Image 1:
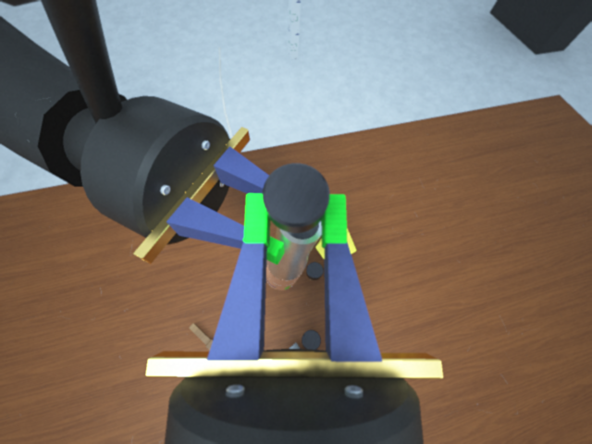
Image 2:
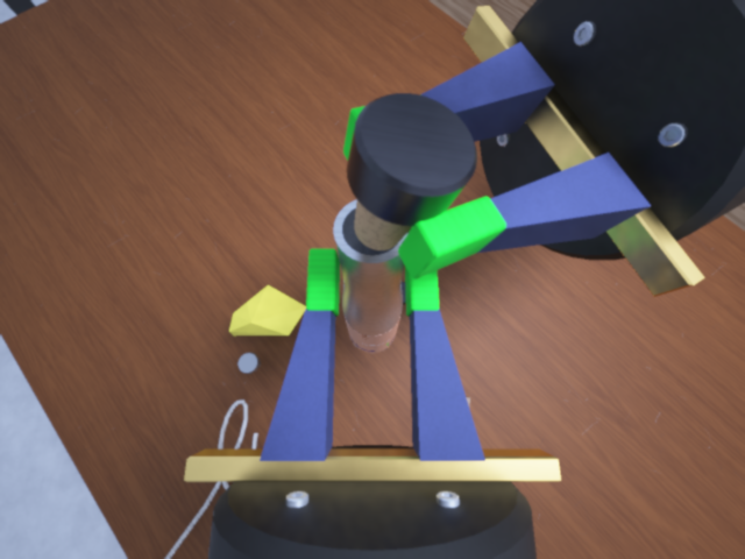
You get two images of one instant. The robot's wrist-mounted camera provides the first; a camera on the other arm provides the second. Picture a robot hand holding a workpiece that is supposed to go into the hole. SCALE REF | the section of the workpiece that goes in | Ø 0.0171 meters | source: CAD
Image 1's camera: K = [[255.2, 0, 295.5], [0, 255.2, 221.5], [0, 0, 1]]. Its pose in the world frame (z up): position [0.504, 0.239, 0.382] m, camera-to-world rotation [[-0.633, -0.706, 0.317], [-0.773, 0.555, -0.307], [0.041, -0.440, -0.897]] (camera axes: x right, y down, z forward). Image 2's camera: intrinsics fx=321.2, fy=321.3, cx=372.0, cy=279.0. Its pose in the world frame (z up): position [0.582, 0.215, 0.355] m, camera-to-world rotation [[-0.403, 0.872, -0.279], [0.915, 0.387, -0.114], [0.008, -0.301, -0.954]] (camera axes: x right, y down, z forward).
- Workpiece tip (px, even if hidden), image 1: (295, 217)
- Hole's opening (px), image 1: (301, 222)
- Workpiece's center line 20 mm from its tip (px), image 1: (295, 204)
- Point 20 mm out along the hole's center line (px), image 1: (308, 203)
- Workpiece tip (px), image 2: (378, 228)
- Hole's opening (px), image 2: (372, 228)
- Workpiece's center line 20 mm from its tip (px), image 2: (399, 183)
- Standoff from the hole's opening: 5 mm
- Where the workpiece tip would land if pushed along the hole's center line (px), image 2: (378, 237)
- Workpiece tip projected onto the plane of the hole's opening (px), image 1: (294, 222)

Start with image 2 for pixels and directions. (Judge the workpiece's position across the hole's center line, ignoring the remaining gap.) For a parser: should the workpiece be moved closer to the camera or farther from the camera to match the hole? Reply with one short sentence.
It should be moved farther from the camera.

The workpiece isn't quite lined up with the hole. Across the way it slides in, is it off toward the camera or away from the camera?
toward

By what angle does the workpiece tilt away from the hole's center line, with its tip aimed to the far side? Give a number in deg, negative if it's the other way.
2

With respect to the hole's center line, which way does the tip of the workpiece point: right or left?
Left

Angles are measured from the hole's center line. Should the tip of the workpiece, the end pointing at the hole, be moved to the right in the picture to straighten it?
Yes

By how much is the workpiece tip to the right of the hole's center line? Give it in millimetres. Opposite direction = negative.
2

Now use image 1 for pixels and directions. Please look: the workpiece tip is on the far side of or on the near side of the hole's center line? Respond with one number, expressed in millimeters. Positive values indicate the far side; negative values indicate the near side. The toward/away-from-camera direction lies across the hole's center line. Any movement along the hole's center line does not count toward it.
-1
